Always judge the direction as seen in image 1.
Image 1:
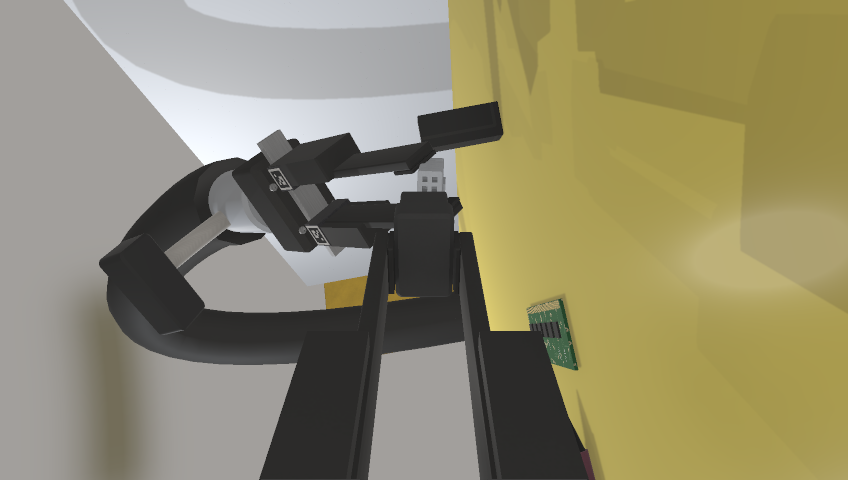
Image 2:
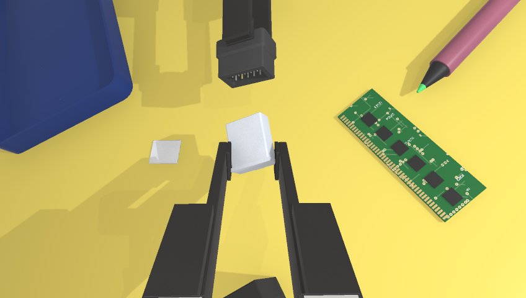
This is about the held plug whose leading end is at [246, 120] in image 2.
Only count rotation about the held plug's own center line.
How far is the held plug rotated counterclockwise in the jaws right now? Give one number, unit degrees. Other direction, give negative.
-28

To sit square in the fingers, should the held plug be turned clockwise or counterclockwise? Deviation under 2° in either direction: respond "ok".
Counterclockwise
